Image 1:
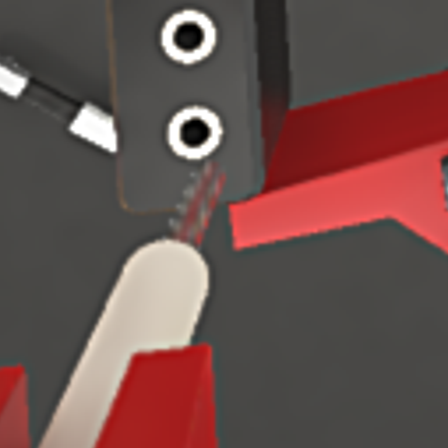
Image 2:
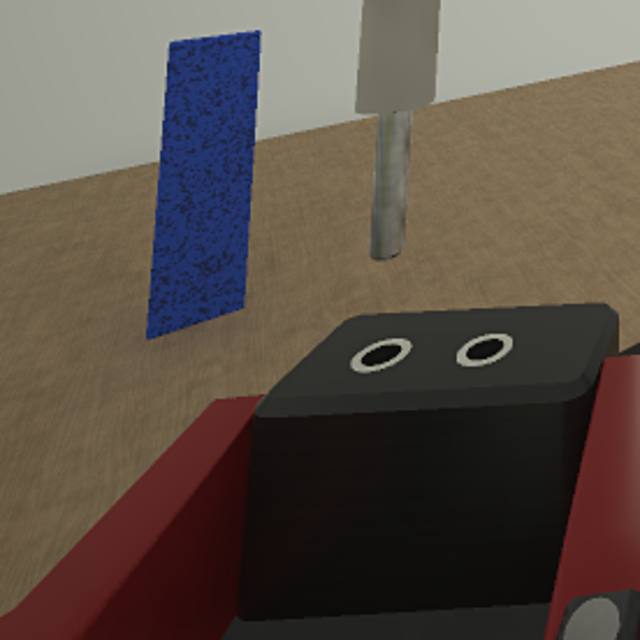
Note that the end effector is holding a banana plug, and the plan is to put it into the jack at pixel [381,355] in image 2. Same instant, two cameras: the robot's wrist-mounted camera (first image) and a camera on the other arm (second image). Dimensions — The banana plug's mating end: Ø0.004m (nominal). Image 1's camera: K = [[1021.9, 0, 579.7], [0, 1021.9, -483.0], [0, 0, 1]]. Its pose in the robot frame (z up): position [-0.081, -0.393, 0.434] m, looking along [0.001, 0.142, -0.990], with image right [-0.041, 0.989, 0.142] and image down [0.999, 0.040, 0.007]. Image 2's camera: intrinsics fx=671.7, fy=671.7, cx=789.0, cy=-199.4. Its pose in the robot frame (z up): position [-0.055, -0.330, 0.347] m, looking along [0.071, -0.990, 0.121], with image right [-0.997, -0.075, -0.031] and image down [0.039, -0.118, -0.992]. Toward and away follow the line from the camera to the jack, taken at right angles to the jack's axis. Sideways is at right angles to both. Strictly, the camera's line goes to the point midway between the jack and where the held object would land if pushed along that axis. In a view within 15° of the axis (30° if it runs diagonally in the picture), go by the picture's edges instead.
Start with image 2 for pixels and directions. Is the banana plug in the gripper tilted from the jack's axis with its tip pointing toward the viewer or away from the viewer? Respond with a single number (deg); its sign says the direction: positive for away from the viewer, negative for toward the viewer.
0

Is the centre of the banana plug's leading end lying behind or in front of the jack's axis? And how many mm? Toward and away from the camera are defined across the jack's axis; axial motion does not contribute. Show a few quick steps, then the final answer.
Image 2: tip at (386,255), jack at (381,355)
Image 1: tip at (210,173), jack at (194,132)
Let g be the gap along the axis, d the offset away from image 2's camera, and s the offset to the right in image 2
s ≈ -0.1 mm
In image 2 it looks 10.1 mm out along the axis: 0.9 g + 0.43 d = 10.1
In image 1 it looks 3.9 mm across the axis (right is positive): -0.56 d - 0.83 s = 3.9
Solving: g = 14.5 mm, d = -6.8 mm
So: 6.8 mm in front
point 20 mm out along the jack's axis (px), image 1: (146,235)
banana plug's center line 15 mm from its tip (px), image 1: (173,262)
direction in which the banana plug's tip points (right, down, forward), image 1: [-0.09, -0.01, 1.00]
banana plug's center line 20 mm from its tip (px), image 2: (397,88)
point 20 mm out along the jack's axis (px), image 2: (391,190)
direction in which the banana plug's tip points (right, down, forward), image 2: [0.03, 0.98, -0.17]
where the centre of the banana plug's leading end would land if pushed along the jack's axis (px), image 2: (378,385)
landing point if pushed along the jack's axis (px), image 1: (238,106)

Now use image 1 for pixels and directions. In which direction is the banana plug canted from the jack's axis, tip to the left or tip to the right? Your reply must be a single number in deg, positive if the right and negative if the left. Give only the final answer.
0
